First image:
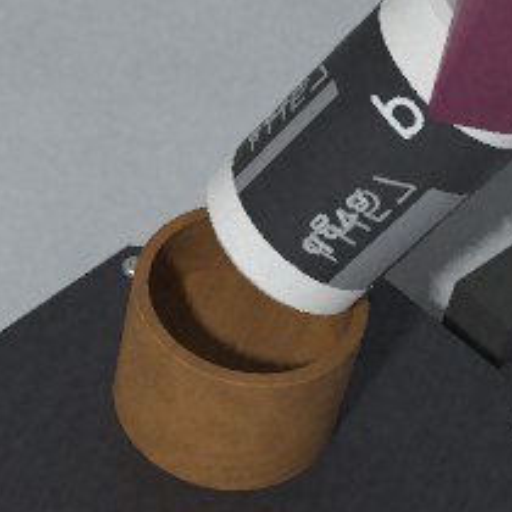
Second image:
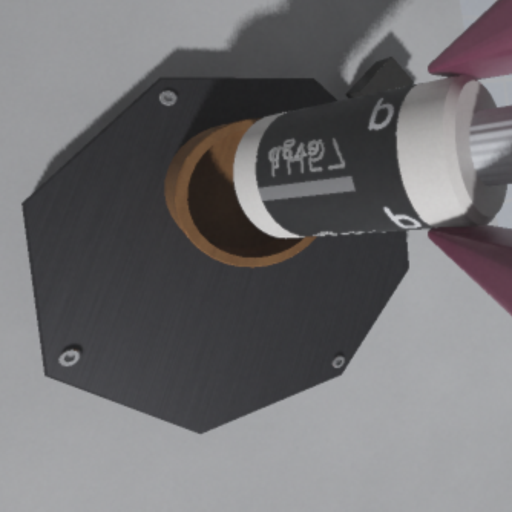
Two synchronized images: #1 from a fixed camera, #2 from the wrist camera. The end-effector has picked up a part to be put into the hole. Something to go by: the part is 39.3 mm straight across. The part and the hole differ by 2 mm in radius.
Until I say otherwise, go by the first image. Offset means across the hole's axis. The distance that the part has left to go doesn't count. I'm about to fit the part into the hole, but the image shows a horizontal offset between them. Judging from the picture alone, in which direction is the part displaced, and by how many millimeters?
Right, 3 mm.
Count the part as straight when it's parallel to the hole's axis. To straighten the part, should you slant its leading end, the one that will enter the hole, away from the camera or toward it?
away
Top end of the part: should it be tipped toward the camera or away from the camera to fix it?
toward
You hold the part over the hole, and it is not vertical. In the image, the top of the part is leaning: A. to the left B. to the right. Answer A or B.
B
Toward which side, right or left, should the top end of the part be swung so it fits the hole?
left
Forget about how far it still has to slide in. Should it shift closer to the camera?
Yes
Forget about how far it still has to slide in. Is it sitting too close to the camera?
No
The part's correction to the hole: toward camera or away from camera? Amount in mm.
Toward camera, 6 mm.
